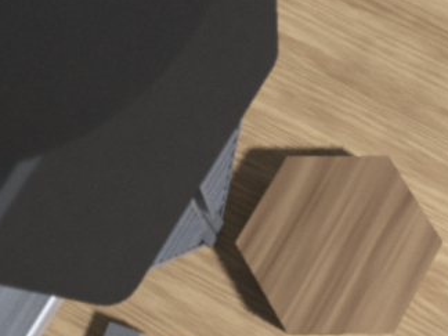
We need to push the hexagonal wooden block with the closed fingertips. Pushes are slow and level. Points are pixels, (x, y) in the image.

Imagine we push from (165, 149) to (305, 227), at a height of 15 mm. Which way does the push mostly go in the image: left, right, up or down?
right

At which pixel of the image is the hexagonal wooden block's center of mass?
(336, 247)

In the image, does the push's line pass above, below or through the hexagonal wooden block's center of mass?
Through it

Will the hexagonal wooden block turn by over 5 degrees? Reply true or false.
false
